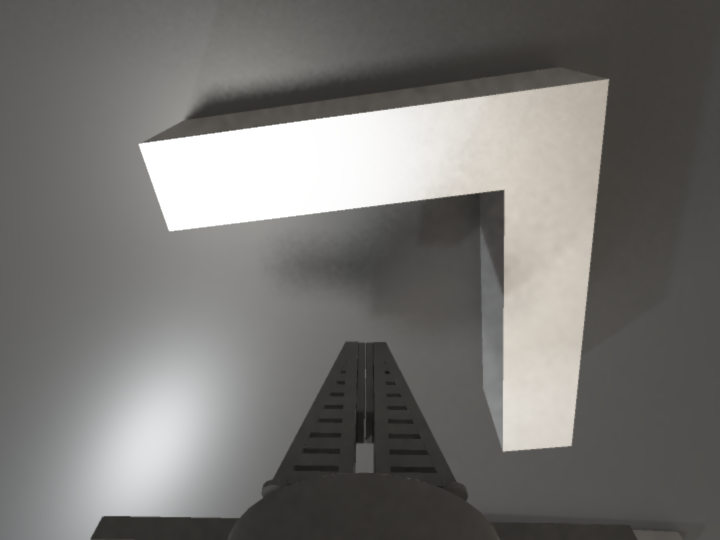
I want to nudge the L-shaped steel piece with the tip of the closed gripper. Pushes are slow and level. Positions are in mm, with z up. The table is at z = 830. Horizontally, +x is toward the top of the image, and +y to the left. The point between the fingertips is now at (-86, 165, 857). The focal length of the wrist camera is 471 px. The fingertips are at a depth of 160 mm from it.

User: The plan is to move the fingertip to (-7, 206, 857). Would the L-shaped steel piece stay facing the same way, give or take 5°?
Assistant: No
